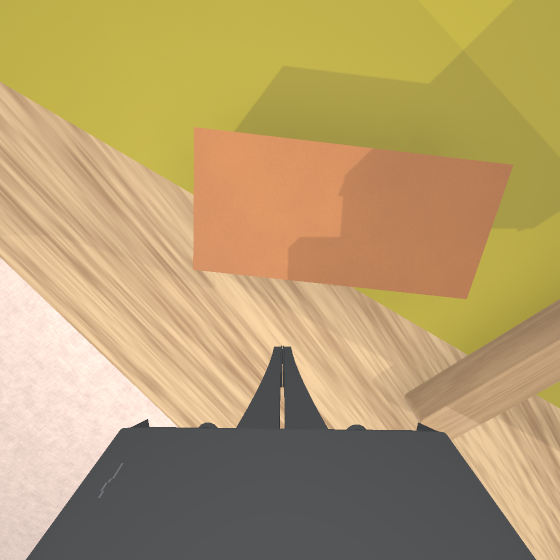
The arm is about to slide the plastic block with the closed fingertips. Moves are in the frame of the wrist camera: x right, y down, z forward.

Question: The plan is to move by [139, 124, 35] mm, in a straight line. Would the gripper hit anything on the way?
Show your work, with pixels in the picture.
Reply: Path of the gripper's tip: [282, 352] to [502, 533]
Height above the table: 35 mm to 35 mm
Nothing is in the way.
Answer: No

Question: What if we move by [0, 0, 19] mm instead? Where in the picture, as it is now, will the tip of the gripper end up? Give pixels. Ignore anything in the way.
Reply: [282, 342]

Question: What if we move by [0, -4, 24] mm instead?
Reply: [282, 333]

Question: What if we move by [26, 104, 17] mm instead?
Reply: [328, 531]

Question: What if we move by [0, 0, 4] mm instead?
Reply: [282, 349]

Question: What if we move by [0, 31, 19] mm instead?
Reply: [282, 396]
